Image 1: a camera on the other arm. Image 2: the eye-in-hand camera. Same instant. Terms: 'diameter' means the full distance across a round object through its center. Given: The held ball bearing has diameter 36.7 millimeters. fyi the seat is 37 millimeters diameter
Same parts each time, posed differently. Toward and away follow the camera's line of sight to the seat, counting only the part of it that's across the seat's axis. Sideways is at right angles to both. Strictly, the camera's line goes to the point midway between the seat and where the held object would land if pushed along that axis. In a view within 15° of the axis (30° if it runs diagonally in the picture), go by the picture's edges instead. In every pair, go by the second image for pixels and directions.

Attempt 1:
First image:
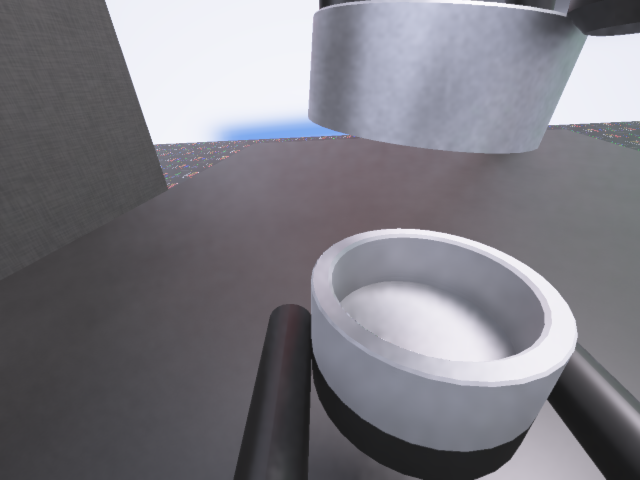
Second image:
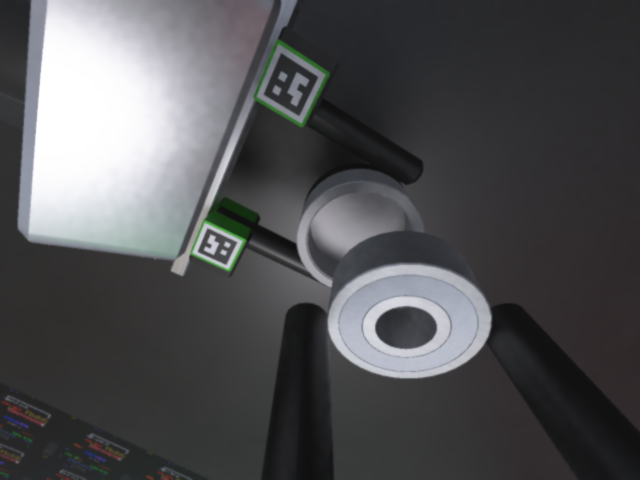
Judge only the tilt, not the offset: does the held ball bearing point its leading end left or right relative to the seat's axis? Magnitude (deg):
right, 5°
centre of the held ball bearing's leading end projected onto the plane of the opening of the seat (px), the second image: [385, 242]

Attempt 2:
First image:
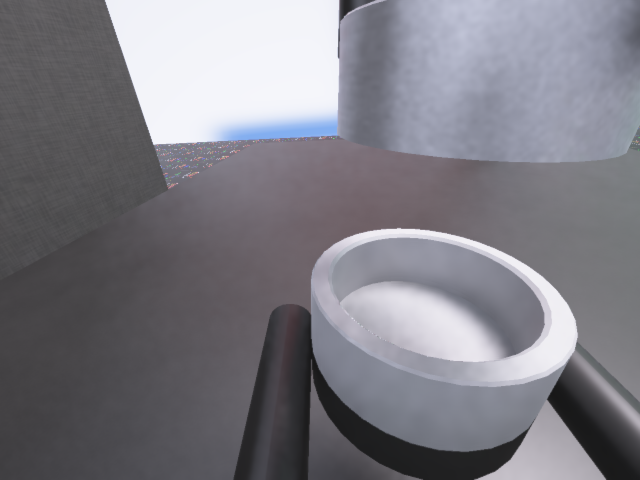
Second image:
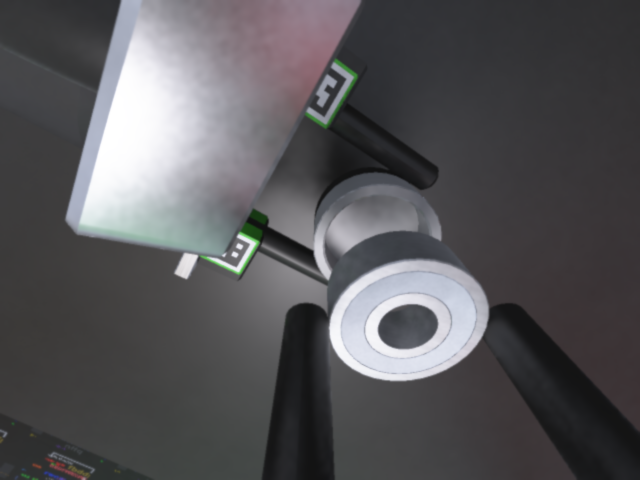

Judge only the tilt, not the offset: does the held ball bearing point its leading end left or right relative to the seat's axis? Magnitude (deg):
0°
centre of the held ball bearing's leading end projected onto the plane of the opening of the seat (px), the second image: [377, 246]

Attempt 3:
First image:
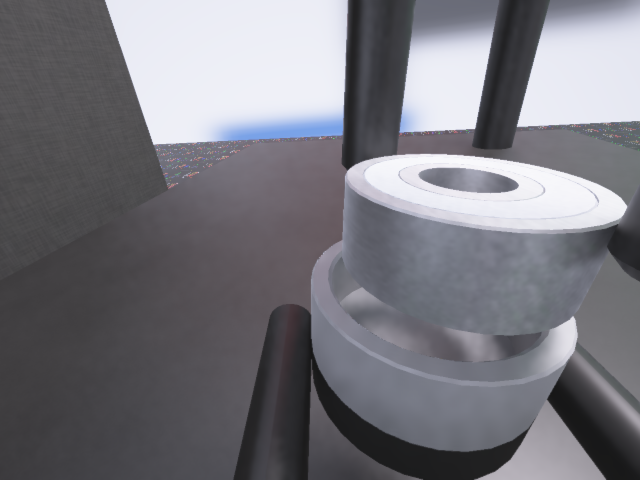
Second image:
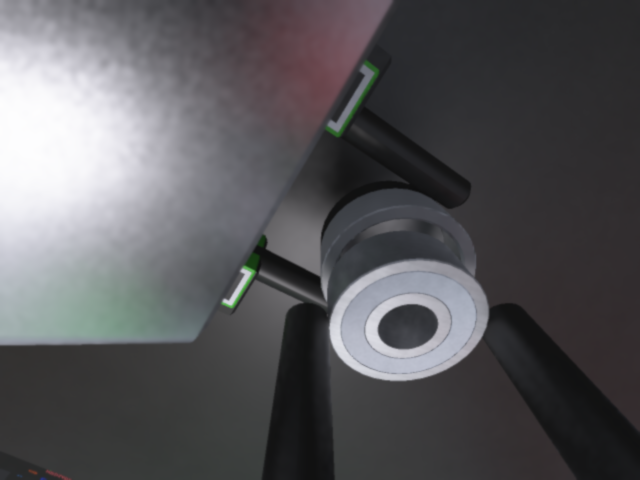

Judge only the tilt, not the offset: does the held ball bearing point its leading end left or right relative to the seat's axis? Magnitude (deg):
0°
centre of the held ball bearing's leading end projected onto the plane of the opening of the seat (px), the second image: [389, 278]

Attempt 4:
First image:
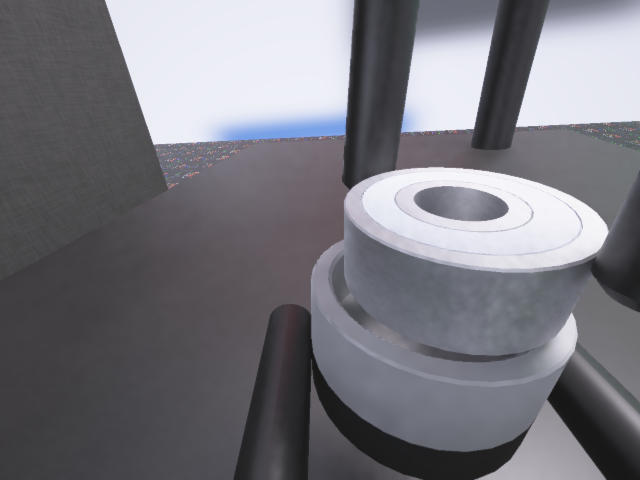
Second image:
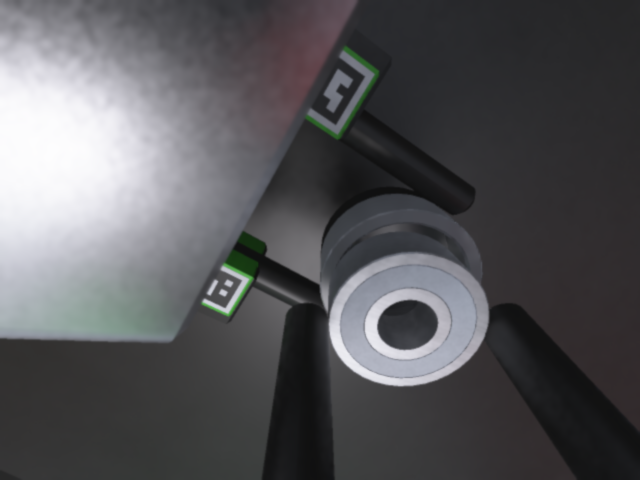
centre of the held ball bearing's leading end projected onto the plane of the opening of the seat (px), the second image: [393, 289]
